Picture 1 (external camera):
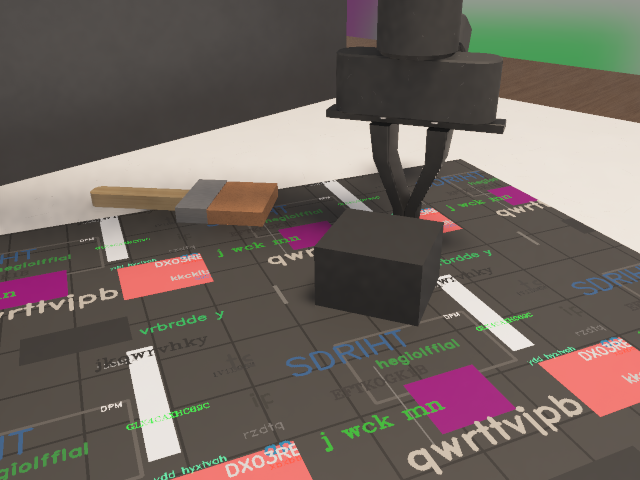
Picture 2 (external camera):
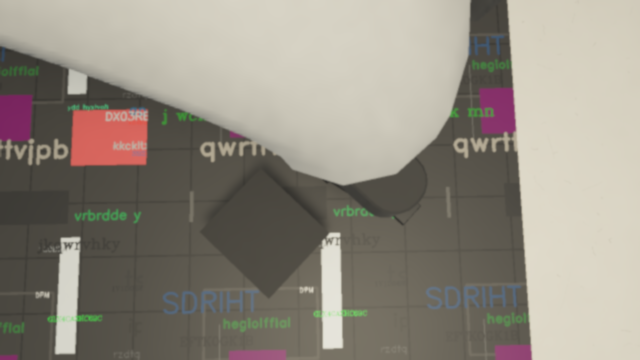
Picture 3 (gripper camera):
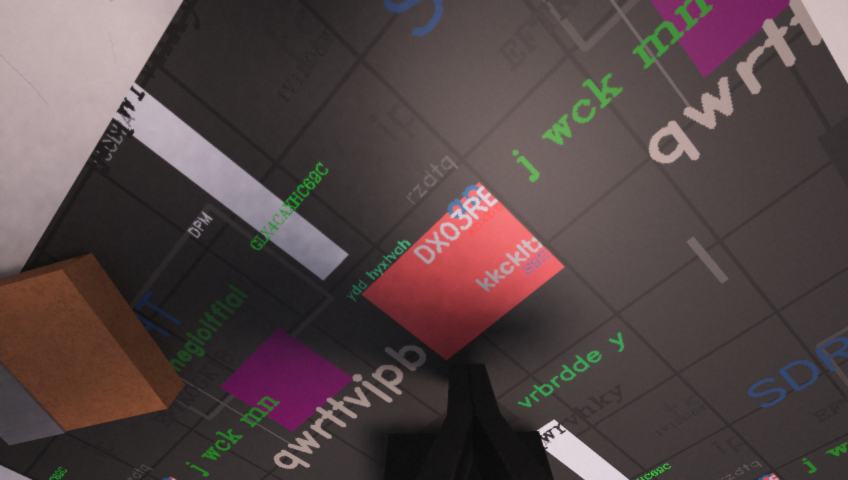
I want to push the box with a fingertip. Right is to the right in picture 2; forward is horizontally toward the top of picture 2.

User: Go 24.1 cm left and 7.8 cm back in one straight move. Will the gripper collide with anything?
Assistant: Yes.
